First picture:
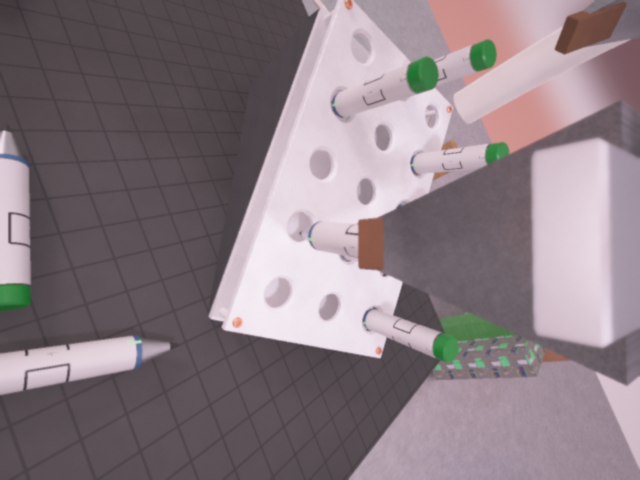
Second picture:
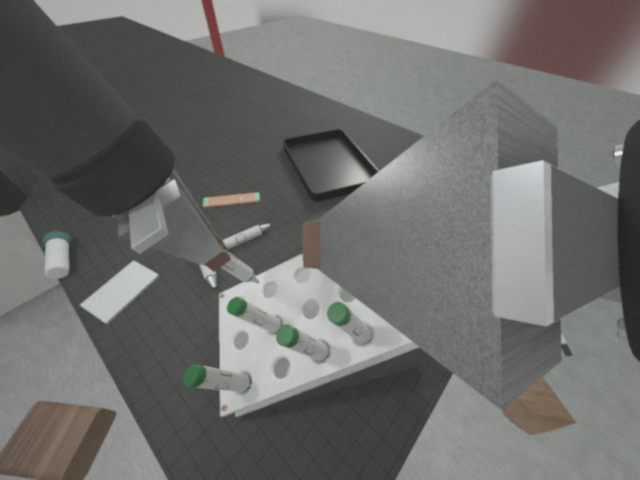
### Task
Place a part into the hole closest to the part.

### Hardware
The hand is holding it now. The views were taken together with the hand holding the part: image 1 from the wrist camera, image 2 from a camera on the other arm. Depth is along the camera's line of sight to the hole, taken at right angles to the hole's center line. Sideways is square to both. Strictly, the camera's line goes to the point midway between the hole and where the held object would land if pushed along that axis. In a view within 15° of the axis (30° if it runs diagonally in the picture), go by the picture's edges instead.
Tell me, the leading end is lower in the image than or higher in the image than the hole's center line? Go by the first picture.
Lower
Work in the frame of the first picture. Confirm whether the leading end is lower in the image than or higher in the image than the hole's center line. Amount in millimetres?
3.6 mm lower
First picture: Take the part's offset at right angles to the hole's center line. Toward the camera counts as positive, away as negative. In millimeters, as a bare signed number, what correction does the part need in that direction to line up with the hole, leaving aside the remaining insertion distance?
-8.5
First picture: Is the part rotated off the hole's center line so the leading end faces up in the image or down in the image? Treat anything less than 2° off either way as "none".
none
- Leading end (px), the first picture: [300, 233]
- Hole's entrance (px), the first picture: [302, 227]
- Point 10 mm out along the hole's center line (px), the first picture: [311, 228]
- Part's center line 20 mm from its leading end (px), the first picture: [320, 236]
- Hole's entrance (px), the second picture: [269, 290]
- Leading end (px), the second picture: [258, 282]
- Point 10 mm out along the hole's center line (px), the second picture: [264, 286]
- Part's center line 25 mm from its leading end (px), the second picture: [245, 273]
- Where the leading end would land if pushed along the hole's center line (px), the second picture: [264, 286]
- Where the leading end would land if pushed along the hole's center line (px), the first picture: [290, 231]
